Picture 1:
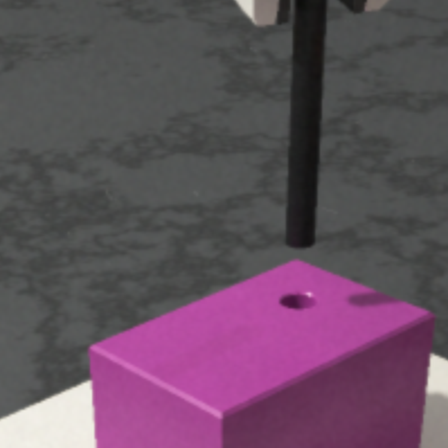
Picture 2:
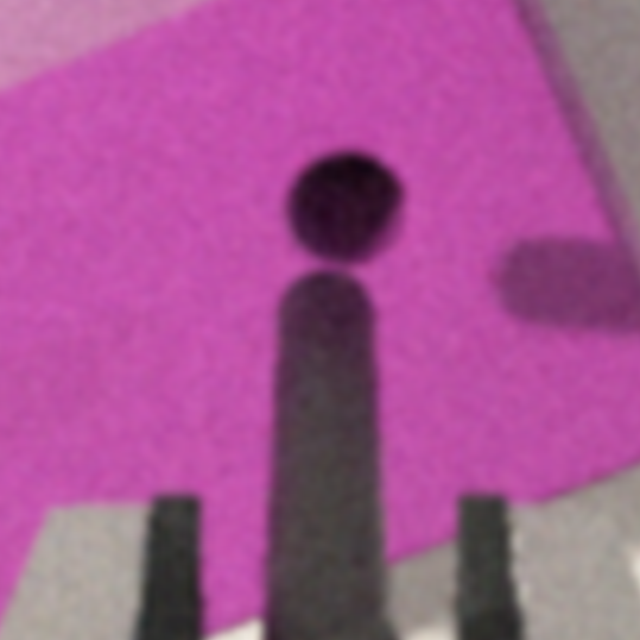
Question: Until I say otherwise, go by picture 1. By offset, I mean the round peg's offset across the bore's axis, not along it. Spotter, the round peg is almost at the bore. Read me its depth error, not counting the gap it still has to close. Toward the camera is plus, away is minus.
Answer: +2.3 mm
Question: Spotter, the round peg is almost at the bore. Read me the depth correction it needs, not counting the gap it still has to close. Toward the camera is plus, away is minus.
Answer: -2.3 mm
